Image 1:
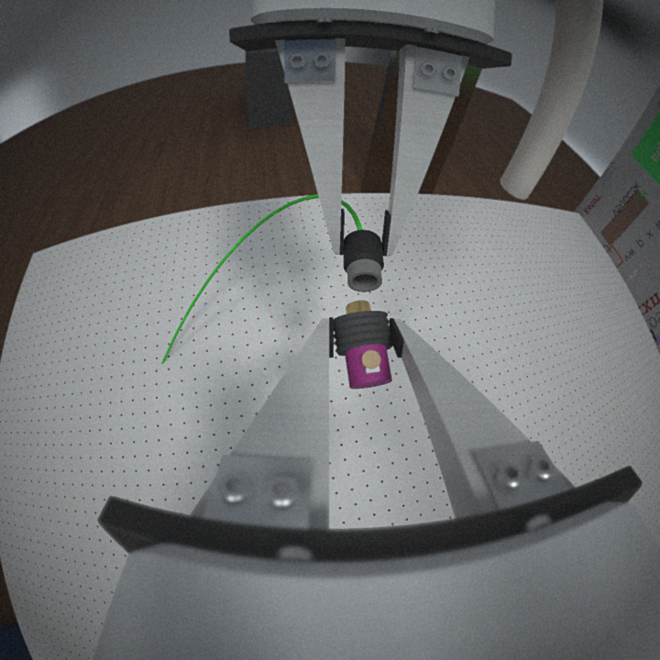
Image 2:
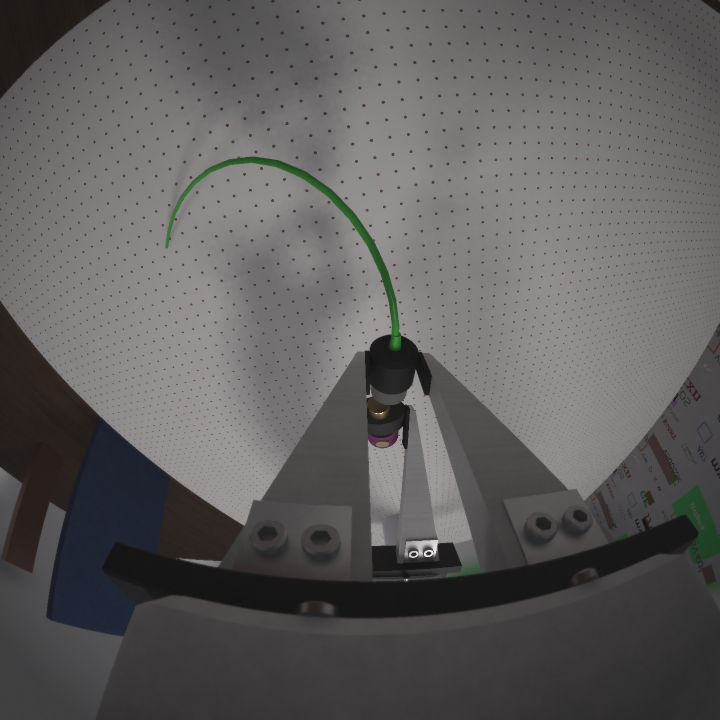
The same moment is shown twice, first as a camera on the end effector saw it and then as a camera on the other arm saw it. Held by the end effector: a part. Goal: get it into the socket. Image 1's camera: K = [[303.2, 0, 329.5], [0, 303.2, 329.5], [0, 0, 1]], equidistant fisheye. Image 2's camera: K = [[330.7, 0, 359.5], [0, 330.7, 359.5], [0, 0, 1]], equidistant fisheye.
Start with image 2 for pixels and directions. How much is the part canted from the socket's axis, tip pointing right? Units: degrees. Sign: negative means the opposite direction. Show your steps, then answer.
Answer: Tip at [378, 403]
30 mm back along its center line: [382, 432]
If it were straight, that would be at [374, 439]
The difference has a component of 7.0 px right
At about 2.0 px/mm, that's 7.0 / 2.0 = 3.5 mm
Its tail end leans asin(3.5 / 30) = 7° that way, so its tip points left
Answer: -7
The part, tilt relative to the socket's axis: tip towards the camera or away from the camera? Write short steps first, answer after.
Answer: Tip at [378, 403]
30 mm back along its center line: [382, 432]
If it were straight, that would be at [374, 439]
The difference has a component of 7.2 px away from the camera
At about 1.7 px/mm, that's 7.2 / 1.7 = 4.2 mm
Its tail end leans asin(4.2 / 30) = 8° that way, so its tip points towards the camera
Answer: towards
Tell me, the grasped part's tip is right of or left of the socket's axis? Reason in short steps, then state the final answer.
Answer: Tip at [378, 403], socket at [388, 390]
Gap along the axis ≈ 10.3 mm
Pushed straight in, it lands at [380, 388]
Its miss has a component of 8.8 px left
Scale that way ≈ 2.5 px/mm
Offset = 8.8 / 2.5 = 3.5 mm
Answer: left
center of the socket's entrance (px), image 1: [364, 282]
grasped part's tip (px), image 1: [357, 305]
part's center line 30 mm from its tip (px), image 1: [370, 380]
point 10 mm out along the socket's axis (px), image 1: [366, 303]
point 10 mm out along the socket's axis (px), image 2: [386, 405]
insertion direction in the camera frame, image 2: [0.02, -0.70, -0.72]
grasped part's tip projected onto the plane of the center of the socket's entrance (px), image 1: [356, 283]
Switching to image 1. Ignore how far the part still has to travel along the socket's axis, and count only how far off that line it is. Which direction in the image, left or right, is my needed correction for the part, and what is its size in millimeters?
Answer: Right, 3.5 mm
